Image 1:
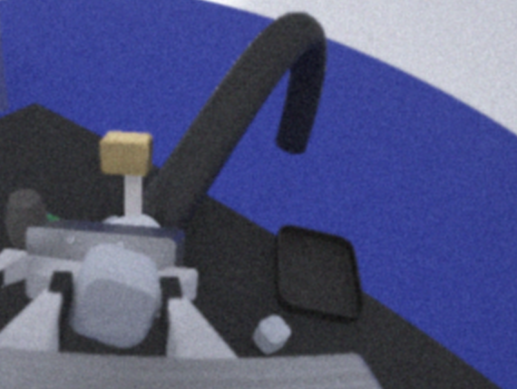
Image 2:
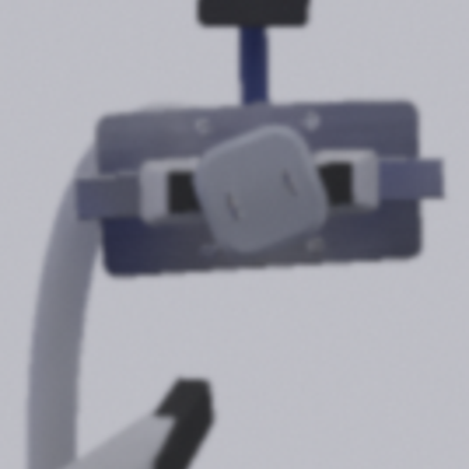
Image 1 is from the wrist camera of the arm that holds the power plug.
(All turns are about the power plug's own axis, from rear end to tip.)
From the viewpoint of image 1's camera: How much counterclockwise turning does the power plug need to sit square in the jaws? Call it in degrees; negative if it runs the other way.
18.7

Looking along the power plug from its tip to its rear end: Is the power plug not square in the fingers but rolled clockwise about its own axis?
no

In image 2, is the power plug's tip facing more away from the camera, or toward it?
toward
